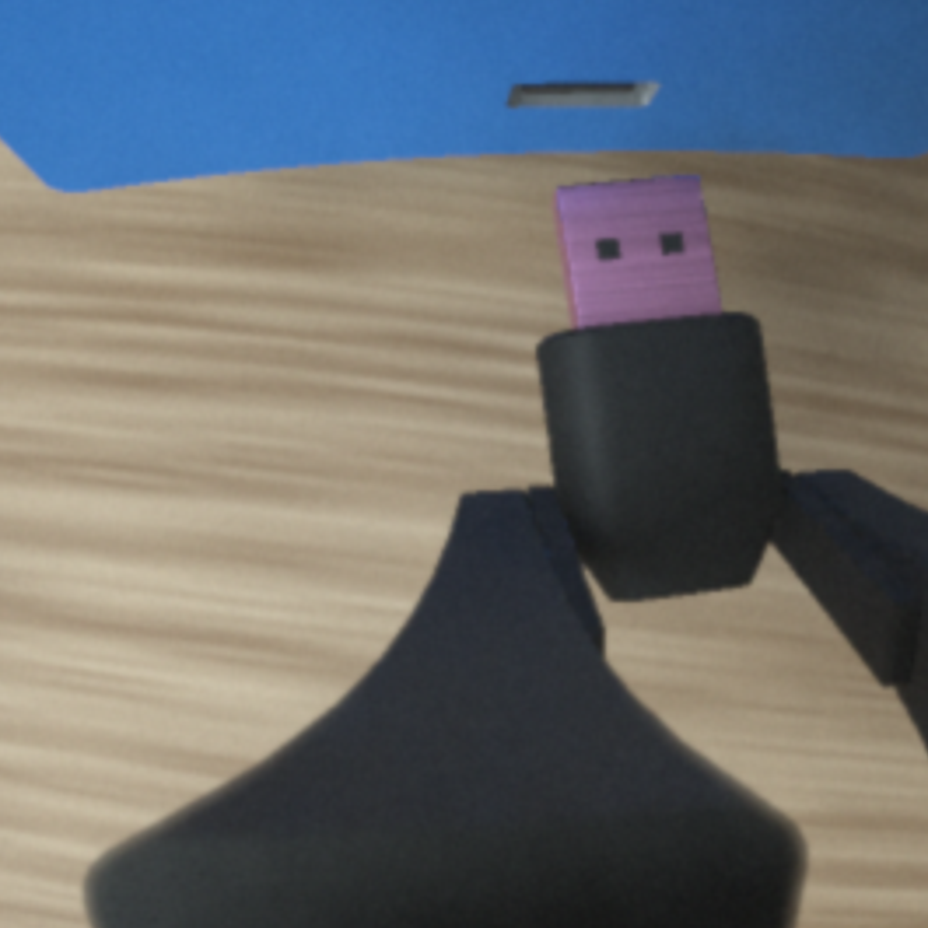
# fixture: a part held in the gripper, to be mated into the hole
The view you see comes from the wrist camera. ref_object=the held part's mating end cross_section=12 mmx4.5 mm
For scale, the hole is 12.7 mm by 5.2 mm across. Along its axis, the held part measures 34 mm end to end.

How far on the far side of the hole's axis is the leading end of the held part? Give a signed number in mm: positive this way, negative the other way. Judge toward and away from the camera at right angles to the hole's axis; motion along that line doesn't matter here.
-0.4
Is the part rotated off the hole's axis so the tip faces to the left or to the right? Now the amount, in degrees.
2.8 degrees left
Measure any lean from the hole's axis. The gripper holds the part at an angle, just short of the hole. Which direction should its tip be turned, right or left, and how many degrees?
Right, 2.8 degrees
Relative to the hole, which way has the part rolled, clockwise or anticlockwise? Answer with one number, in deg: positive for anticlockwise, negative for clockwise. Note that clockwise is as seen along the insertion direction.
3.2
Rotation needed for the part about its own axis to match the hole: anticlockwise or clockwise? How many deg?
3.2 degrees clockwise
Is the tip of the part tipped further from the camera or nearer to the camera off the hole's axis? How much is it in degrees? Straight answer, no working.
2.5 degrees nearer
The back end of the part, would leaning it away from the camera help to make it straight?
No
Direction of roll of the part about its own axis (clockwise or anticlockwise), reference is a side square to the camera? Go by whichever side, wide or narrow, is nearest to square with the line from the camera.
clockwise
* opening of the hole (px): (582, 94)
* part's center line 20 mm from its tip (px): (661, 425)
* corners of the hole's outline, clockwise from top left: (512, 83), (661, 82), (647, 106), (505, 108)
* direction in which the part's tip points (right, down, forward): [-0.13, -0.99, -0.08]
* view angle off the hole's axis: 67.1 degrees
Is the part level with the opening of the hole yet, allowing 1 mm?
no
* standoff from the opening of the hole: 8.8 mm
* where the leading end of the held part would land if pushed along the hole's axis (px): (610, 90)
